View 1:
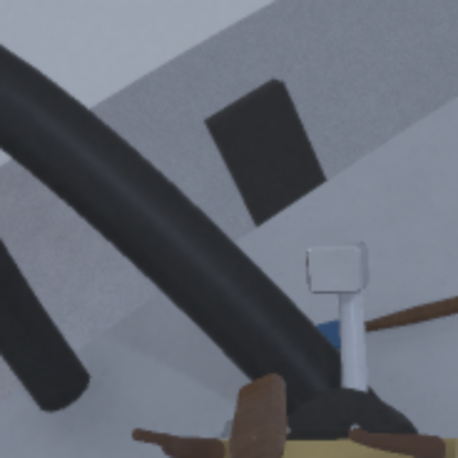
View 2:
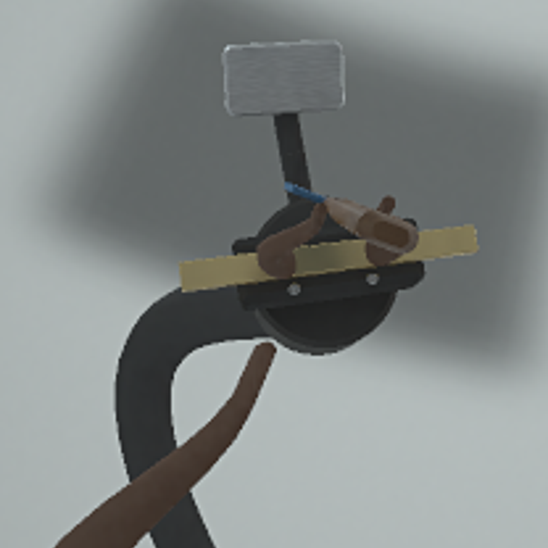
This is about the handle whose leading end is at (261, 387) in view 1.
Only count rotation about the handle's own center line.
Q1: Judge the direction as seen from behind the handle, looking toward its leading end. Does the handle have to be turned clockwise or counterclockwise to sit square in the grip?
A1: Clockwise
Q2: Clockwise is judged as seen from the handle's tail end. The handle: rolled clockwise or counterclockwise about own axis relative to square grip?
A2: Counterclockwise
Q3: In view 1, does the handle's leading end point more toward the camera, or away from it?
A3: Away
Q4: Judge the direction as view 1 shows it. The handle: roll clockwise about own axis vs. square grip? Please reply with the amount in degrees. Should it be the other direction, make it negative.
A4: -27.4
